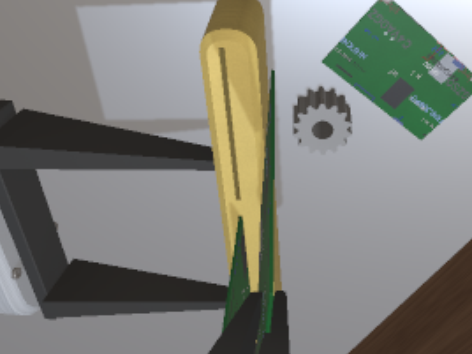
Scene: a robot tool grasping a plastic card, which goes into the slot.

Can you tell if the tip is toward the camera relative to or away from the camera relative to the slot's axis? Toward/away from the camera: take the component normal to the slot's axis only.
away
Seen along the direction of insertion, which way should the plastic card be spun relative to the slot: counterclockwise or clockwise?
It should be spun counterclockwise.
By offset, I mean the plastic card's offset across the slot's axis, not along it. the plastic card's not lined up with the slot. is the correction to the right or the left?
to the left
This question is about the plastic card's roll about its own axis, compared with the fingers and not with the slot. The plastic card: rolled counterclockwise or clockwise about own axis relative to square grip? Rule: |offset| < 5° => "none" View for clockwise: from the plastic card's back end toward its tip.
clockwise
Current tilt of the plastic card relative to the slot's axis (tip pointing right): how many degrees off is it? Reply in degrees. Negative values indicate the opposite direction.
-3
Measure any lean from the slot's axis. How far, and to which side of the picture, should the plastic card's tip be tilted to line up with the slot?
3° to the right
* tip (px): x=266, y=146
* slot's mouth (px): x=230, y=130
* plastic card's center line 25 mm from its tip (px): x=265, y=196
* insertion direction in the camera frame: [-0.06, -0.58, 0.81]
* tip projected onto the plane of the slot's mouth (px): x=267, y=142
